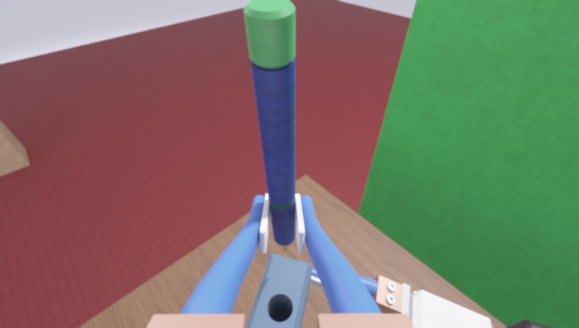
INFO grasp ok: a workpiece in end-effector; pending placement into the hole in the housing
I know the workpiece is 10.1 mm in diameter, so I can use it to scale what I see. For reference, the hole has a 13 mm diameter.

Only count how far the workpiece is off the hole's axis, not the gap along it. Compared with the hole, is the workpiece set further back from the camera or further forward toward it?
Further back
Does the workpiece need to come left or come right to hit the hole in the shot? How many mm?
Left, 5.8 mm
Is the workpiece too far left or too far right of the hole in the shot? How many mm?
Right, 5.8 mm
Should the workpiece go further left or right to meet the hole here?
left
